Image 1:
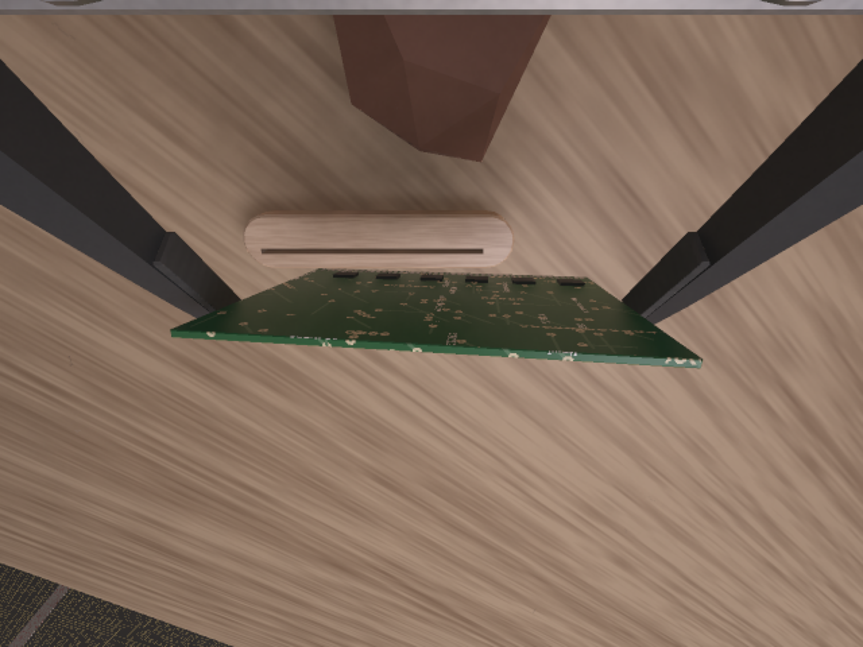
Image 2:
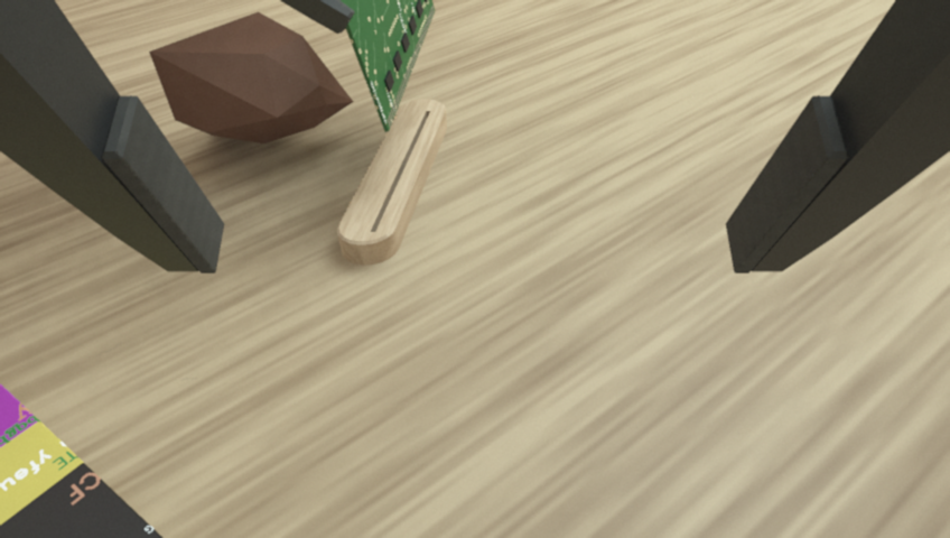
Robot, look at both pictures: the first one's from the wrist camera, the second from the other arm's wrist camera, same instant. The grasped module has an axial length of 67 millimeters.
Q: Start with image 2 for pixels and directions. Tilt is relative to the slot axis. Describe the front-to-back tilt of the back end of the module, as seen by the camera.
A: Leaning toward the camera
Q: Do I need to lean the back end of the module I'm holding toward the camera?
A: No.
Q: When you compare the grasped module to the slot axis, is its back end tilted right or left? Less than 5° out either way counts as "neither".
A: left
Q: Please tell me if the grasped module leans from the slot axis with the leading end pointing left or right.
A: right
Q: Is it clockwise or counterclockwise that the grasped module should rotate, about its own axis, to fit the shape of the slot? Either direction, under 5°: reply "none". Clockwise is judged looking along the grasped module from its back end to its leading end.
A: none
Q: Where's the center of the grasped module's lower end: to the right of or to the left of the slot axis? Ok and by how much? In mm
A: 9.1 mm right
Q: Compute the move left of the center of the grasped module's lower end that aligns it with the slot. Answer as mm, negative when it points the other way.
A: 9.1
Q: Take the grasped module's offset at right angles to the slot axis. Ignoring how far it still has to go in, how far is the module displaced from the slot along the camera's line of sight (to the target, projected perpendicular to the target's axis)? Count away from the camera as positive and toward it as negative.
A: +28.8 mm
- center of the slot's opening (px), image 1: (372,251)
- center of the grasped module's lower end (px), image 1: (446,274)
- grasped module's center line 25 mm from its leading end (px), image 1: (439,291)
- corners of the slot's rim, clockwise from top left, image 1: (265,248), (478,248), (478,253), (266,253)
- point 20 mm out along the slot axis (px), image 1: (364,266)
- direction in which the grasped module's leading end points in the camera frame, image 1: [0.13, -0.32, 0.94]
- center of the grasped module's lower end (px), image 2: (412,65)
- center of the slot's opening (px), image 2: (404,164)
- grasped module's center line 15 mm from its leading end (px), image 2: (402,33)
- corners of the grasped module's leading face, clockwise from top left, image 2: (431,14), (434,13), (390,128), (386,128)
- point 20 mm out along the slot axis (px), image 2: (397,121)
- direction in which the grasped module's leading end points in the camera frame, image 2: [0.22, 0.67, 0.71]
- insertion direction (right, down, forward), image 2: [0.06, 0.76, 0.65]
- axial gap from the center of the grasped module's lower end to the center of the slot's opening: 29.7 mm
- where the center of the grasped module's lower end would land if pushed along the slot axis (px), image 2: (420,128)
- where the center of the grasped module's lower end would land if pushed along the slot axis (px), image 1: (444,251)
